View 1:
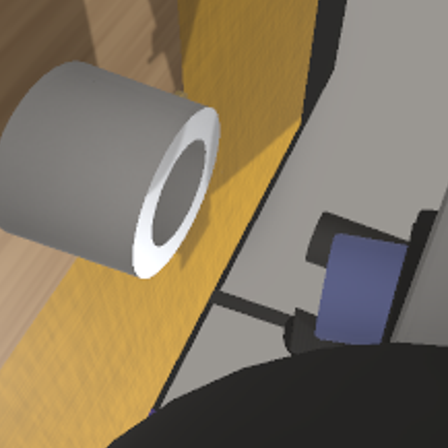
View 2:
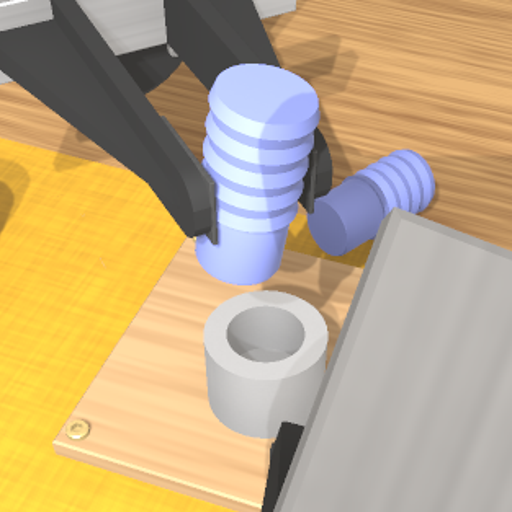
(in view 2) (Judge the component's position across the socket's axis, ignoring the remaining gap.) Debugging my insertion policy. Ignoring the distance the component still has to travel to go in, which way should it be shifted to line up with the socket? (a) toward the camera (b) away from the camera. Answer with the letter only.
b
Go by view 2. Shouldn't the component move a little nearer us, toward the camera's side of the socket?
No
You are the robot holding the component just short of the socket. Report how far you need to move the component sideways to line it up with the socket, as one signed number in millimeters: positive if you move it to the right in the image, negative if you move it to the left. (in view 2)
+7 mm
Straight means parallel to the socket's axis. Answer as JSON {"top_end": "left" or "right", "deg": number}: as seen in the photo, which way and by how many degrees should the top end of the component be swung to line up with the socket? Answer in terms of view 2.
{"top_end": "left", "deg": 9}
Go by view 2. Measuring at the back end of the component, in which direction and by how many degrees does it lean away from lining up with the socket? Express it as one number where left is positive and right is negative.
-9°
